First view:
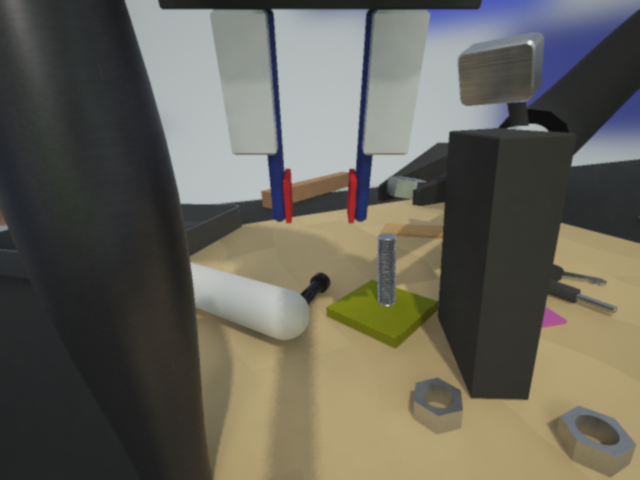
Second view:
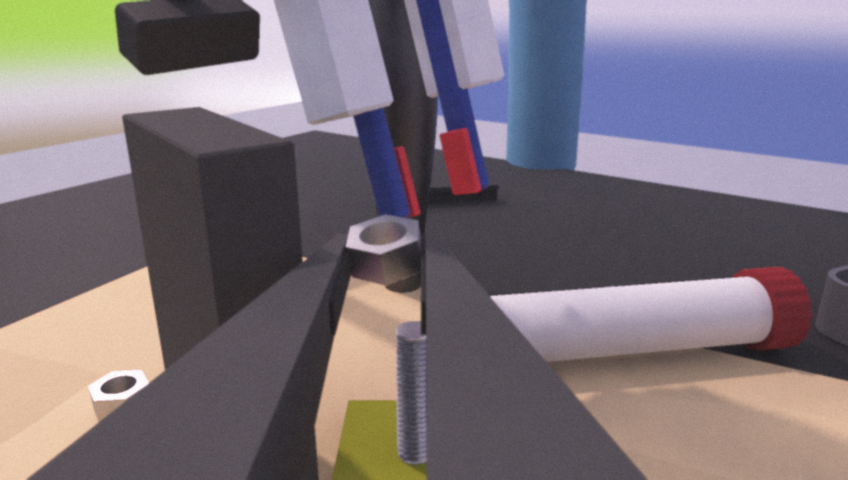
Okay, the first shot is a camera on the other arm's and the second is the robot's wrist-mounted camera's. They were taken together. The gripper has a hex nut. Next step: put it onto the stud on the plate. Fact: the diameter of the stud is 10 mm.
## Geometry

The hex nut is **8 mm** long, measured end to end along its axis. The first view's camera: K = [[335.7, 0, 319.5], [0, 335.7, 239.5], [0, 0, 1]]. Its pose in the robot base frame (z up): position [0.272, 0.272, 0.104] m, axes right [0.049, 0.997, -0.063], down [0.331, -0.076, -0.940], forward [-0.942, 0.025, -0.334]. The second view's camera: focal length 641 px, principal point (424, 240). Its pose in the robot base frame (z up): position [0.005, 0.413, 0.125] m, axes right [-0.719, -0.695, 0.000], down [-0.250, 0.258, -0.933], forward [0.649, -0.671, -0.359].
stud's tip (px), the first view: (386, 236)
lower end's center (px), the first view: (404, 195)
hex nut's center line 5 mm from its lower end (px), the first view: (406, 186)
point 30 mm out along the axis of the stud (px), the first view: (386, 178)
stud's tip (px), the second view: (414, 329)
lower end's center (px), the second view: (387, 264)
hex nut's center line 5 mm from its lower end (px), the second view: (385, 246)
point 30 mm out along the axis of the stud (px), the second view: (413, 218)
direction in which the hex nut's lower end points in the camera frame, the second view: [0.11, 0.87, 0.49]
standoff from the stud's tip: 20.7 mm
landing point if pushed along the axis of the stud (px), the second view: (389, 342)
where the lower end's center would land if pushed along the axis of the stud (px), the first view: (403, 234)

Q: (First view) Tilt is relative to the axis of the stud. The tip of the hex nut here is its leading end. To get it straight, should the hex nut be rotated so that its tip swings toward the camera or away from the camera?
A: Away from the camera

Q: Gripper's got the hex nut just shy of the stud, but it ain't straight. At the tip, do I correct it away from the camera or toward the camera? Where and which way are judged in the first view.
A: Away

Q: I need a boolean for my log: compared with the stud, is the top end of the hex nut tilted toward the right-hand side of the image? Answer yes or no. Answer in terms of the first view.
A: yes

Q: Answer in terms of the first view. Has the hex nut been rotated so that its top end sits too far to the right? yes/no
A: yes

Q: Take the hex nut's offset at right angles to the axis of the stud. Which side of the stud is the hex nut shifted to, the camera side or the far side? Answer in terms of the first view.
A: The far side, 2.5 mm.

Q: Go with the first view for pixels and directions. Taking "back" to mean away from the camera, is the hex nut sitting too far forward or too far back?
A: too far back

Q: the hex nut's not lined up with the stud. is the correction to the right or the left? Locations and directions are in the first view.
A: to the left

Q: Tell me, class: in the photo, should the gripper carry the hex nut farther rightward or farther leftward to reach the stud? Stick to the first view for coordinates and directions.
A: It should carry it farther leftward.
